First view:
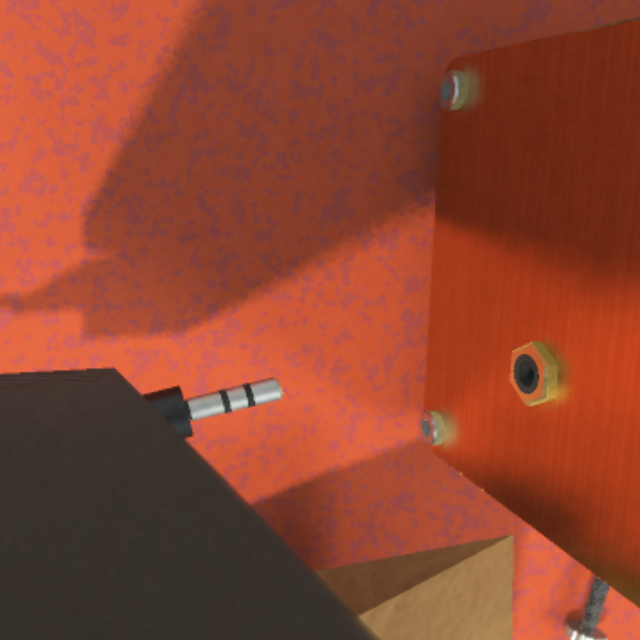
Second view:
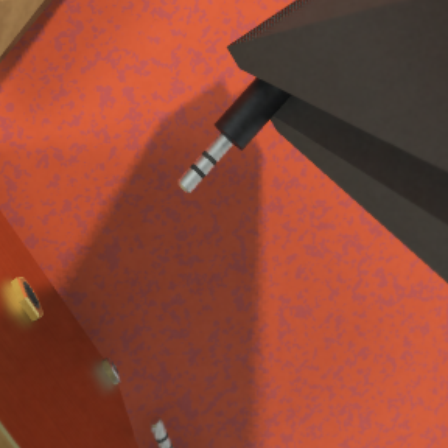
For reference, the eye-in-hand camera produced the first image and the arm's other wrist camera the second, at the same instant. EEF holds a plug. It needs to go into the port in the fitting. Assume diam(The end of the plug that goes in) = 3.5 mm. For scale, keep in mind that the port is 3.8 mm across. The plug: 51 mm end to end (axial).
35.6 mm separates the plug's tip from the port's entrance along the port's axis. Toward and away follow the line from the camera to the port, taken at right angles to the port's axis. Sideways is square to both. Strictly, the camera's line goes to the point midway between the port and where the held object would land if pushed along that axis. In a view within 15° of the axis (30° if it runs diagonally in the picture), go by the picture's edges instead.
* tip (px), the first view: [280, 387]
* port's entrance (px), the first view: [526, 374]
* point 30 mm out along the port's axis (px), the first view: [318, 385]
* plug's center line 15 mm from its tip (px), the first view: [179, 412]
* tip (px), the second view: [182, 188]
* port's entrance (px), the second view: [31, 295]
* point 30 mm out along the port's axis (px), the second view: [159, 204]
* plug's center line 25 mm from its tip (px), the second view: [263, 98]
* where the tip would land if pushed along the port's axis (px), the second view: [31, 295]
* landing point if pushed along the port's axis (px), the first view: [526, 374]
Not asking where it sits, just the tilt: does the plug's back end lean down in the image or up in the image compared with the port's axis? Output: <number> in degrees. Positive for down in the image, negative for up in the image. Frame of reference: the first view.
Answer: 11
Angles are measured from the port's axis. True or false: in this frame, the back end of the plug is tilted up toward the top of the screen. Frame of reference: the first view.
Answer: False
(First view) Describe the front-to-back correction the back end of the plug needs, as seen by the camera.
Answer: Leaning toward the camera
